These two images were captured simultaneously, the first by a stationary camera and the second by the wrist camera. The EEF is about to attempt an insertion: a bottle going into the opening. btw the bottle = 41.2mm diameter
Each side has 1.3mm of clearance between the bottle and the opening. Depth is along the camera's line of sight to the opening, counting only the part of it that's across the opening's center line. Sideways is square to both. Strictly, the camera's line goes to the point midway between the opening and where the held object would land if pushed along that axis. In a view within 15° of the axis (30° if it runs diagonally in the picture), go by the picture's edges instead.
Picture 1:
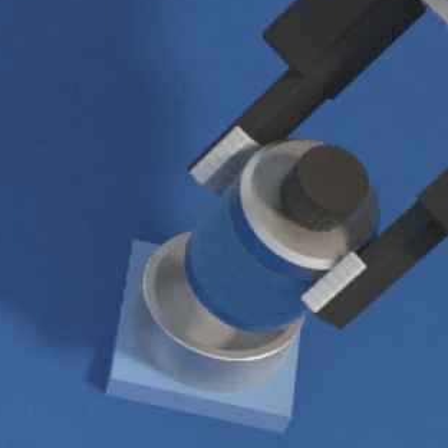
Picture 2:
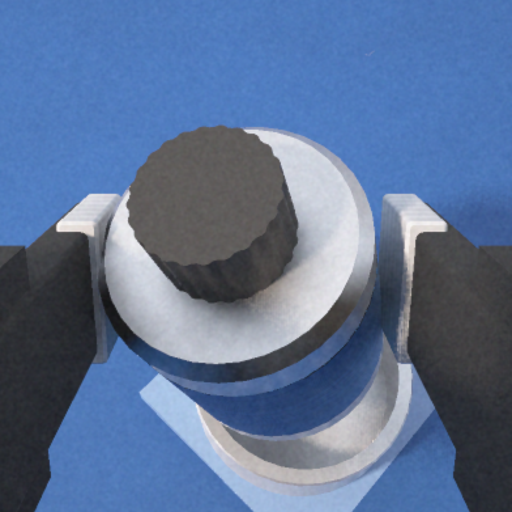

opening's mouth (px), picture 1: [224, 292]
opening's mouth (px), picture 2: [301, 367]
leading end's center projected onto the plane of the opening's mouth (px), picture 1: [232, 305]
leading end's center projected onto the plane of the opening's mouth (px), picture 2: [278, 363]
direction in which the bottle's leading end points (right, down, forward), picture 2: [0.21, 0.46, 0.86]
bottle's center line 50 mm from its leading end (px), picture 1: [322, 190]
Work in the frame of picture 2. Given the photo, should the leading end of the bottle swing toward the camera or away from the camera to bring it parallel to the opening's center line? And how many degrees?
toward, 3°
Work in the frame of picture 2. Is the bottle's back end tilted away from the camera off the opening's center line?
no
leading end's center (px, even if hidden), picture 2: [281, 338]
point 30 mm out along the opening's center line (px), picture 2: [313, 318]
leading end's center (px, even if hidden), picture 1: [247, 273]
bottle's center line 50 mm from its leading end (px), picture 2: [218, 218]
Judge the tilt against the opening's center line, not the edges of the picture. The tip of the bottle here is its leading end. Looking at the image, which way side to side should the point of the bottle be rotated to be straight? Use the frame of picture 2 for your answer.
Left
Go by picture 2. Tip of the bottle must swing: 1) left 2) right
1
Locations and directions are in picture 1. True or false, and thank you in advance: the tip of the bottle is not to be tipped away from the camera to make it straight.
True
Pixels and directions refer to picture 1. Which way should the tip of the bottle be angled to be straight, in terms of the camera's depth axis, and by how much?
Toward the camera, 6°
